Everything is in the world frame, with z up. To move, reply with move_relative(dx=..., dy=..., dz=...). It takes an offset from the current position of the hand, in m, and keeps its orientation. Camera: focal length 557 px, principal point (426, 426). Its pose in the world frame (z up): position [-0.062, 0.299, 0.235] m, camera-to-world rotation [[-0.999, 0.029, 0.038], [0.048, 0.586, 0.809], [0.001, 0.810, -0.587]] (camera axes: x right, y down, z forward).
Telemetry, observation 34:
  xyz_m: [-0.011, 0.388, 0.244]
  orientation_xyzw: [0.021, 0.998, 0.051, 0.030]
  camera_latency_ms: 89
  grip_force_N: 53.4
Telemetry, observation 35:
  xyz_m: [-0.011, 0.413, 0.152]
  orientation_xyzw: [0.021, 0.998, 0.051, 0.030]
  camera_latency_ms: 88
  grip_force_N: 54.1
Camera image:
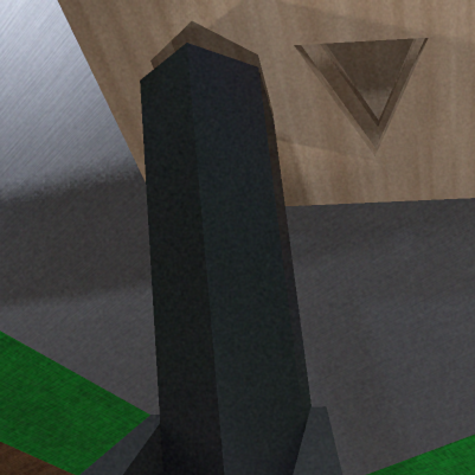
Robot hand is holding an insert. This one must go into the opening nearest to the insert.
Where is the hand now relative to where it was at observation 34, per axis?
[0.000, 0.025, -0.092]
